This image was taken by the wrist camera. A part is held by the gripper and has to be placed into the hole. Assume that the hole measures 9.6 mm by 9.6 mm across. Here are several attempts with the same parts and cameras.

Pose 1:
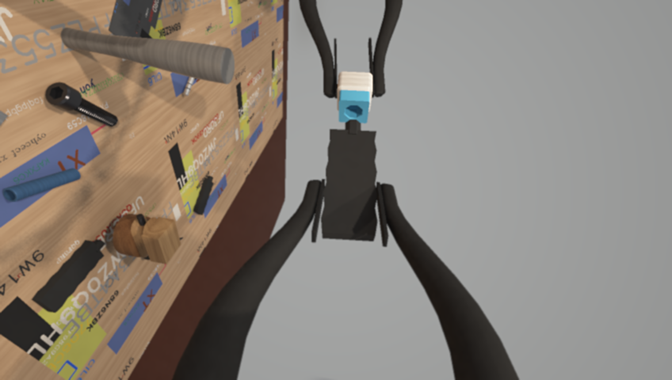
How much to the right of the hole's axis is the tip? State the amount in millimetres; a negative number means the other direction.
0.0
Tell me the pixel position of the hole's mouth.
(353, 112)
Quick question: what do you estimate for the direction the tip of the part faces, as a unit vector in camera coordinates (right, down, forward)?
[0.06, -0.85, 0.52]

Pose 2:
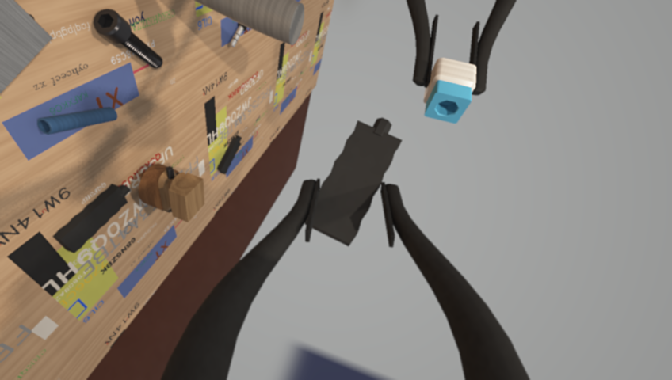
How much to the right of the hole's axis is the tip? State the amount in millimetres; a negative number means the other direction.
-29.7
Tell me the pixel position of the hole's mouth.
(446, 108)
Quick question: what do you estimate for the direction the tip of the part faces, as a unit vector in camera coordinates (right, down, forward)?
[0.45, -0.83, 0.33]

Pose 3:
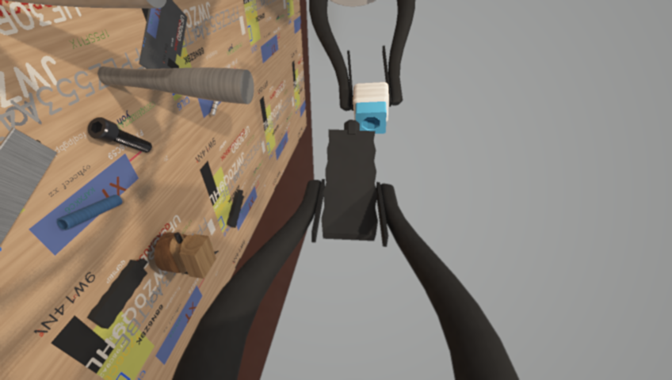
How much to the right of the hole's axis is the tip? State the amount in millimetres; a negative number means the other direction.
-10.8
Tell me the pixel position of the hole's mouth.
(371, 123)
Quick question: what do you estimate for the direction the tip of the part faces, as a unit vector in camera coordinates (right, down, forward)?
[0.05, -0.85, 0.52]
